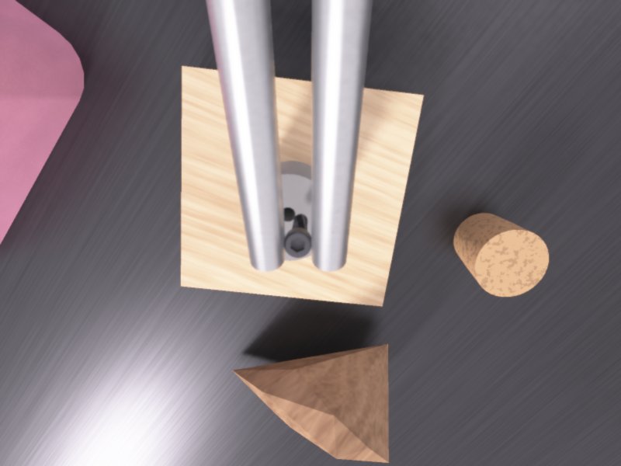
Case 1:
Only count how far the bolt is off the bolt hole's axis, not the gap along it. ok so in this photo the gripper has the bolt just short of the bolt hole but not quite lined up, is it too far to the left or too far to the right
too far to the right

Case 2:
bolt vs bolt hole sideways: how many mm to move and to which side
3.9 mm, left

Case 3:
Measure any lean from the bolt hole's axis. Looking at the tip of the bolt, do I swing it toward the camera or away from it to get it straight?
Toward

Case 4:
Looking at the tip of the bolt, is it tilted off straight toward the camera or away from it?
Away

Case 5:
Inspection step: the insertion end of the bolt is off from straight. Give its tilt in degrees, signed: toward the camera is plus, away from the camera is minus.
-4°
